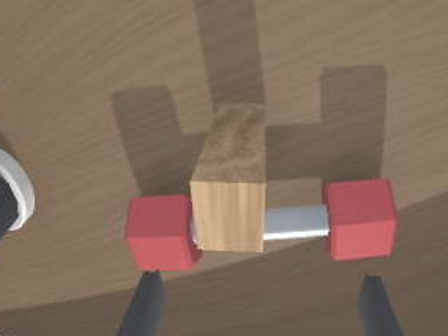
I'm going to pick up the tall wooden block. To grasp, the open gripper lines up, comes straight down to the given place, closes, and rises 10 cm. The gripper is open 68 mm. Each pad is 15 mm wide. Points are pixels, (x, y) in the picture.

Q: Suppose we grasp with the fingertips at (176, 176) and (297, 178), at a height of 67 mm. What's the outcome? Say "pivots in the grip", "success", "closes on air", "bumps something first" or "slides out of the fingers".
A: success
